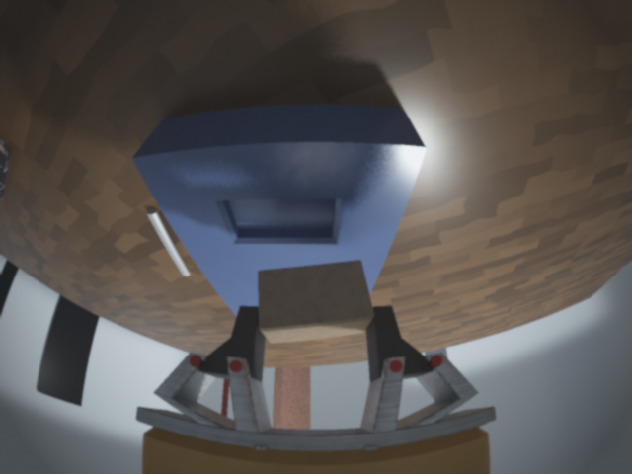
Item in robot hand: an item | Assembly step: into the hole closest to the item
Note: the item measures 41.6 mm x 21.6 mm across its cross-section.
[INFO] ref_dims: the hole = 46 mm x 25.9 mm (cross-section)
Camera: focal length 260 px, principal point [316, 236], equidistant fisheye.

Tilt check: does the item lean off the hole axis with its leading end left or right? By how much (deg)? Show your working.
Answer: Leading end at [310, 276]
20 mm back along its center line: [315, 320]
If it were straight, that would be at [309, 320]
The difference has a component of 6.1 px right
At about 2.52 px/mm, that's 6.1 / 2.52 = 2.4 mm
Its rear end leans asin(2.4 / 20) = 7° that way, so its leading end points left
=> 7° left

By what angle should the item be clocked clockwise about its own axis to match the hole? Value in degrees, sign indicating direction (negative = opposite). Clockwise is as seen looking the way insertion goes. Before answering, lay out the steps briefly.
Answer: Across its leading end, its midline runs from [264, 281] to [355, 271]
Matched to the hole, that would run from [264, 281] to [355, 271]
So it's rolled about 0°
=> 0

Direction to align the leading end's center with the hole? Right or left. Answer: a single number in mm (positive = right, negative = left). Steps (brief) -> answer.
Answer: Leading end at [310, 276], hole at [280, 224]
Gap along the axis ≈ 17.5 mm
Pushed straight in, it lands at [310, 243]
Its miss has a component of 31.5 px right
Scale that way ≈ 2.24 px/mm
Offset = 31.5 / 2.24 = 14.1 mm
=> -14.1

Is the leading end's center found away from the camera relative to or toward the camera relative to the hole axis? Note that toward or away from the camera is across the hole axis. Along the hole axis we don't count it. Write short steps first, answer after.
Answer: Leading end at [310, 276], hole at [280, 224]
Gap along the axis ≈ 17.5 mm
Pushed straight in, it lands at [310, 243]
Its miss has a component of 17.6 px away from the camera
Scale that way ≈ 1.35 px/mm
Offset = 17.6 / 1.35 = 13.0 mm
=> away

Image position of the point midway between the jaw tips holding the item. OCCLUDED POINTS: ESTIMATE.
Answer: [316, 316]

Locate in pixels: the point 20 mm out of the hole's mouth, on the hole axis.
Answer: [276, 264]

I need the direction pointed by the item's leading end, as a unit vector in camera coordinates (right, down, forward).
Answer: [-0.12, -0.80, 0.58]

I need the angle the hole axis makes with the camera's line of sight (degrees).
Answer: 51

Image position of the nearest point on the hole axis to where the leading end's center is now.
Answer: [276, 259]

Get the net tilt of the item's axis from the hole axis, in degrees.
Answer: 7
